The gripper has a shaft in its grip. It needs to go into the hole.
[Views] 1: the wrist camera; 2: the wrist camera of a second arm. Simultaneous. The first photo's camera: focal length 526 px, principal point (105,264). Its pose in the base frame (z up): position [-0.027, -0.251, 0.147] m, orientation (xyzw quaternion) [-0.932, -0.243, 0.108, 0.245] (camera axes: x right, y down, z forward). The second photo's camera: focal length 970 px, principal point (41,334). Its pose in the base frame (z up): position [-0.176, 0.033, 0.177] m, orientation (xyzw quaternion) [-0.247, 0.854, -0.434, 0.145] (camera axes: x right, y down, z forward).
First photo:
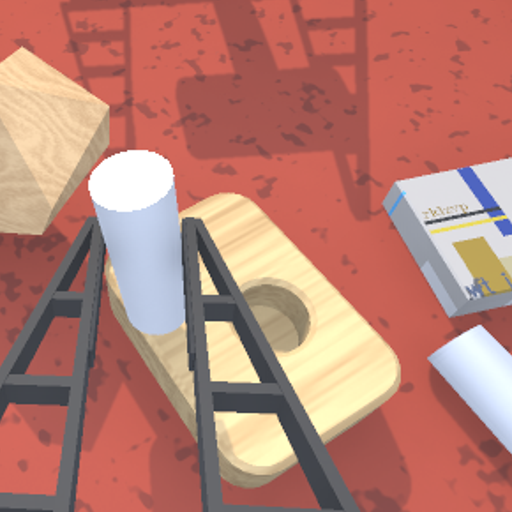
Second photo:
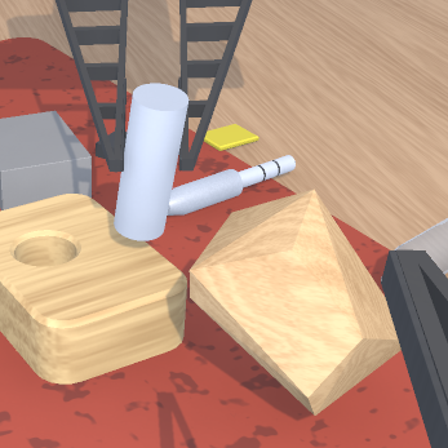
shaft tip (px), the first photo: (157,307)
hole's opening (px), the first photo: (271,315)
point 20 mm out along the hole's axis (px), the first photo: (288,277)
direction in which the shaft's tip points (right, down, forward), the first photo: [0.19, 0.60, 0.78]
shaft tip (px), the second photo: (139,225)
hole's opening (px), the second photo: (45,247)
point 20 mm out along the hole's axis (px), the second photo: (43,190)
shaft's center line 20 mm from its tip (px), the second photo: (148,170)
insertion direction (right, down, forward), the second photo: [0.03, 0.81, 0.58]
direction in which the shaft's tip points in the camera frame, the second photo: [-0.07, 0.74, 0.67]
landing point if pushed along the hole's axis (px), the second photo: (138,247)
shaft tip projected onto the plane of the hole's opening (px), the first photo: (157,320)

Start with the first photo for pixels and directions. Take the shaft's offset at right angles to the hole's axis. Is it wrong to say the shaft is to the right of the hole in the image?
Yes

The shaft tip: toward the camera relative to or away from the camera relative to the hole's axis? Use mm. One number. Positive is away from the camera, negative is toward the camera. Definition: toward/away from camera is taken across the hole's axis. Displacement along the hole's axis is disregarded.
-8.6

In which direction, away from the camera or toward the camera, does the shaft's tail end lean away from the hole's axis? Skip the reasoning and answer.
away

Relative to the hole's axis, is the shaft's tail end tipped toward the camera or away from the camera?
away

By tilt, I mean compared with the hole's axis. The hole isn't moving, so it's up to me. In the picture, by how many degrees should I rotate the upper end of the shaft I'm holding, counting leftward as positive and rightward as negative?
-8°

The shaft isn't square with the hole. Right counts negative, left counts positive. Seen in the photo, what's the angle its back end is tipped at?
8°

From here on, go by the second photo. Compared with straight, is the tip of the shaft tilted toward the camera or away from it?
The tip is tilted 7° away from the camera.

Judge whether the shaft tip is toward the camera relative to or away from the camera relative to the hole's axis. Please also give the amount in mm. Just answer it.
0.1 mm toward
